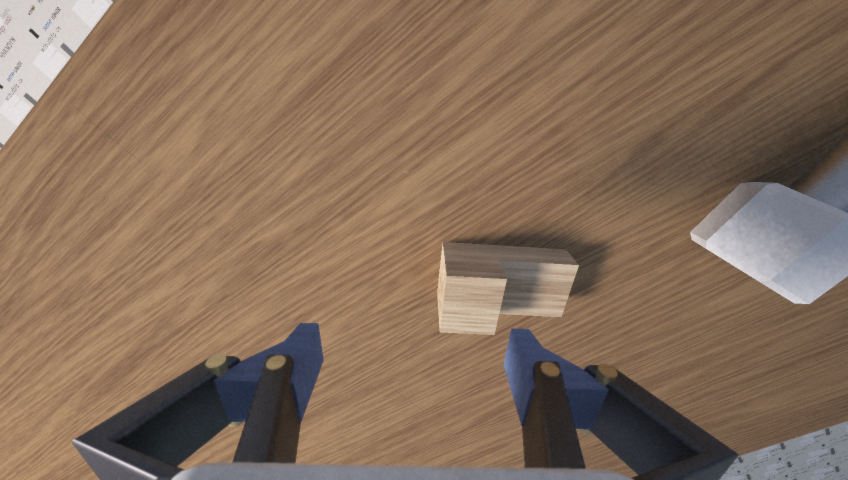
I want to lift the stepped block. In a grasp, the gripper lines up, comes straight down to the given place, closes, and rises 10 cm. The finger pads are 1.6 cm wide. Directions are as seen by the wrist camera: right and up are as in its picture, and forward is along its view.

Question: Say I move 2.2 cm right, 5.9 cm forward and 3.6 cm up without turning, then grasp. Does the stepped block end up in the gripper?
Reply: No.

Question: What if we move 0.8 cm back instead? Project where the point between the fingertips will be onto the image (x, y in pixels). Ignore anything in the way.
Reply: (413, 354)

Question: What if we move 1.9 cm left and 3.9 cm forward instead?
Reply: (375, 316)

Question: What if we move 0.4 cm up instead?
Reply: (414, 331)

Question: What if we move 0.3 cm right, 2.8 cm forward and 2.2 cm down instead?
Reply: (423, 377)

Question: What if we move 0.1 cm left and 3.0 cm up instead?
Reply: (411, 252)

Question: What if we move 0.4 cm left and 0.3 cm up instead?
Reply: (403, 336)

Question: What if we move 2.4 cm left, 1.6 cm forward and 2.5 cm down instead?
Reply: (350, 397)
